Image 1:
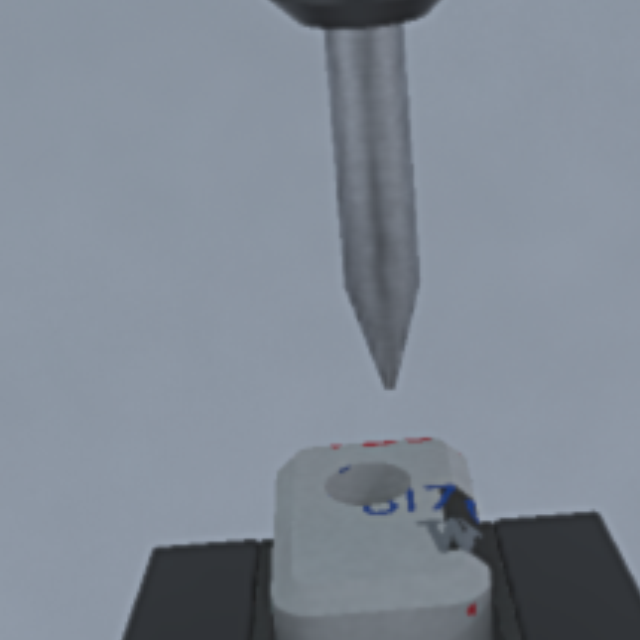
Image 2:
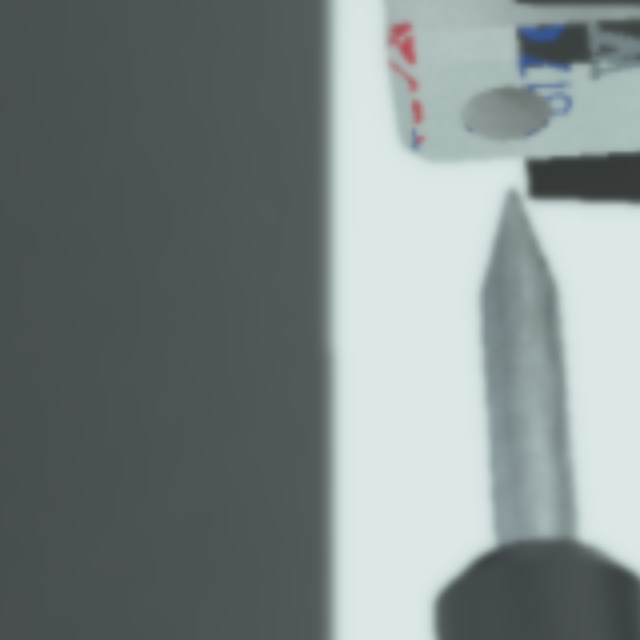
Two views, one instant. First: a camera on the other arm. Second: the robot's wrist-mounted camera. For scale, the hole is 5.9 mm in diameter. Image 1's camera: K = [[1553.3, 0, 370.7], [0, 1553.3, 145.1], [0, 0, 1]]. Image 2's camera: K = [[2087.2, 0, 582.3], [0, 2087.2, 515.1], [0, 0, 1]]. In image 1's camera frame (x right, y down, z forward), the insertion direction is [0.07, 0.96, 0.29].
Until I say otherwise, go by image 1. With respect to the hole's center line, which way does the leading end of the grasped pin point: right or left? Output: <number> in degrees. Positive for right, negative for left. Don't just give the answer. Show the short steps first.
Leading end at [389, 388]
20 mm back along its center line: [368, 98]
If it were straight, that would be at [368, 98]
The difference has a component of 0.0 px left
At about 15.92 px/mm, that's 0.0 / 15.92 = 0.0 mm
Its tail end leans asin(0.0 / 20) = 0° that way
Final answer: 0
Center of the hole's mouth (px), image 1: [368, 483]
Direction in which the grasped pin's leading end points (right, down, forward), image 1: [0.07, 0.96, 0.29]
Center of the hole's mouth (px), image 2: [506, 114]
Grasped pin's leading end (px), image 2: [511, 189]
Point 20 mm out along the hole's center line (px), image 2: [526, 391]
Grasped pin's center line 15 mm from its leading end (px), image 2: [527, 405]
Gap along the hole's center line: 6.9 mm
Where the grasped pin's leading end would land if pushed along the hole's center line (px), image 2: [505, 96]
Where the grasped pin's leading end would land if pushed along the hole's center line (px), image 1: [396, 481]
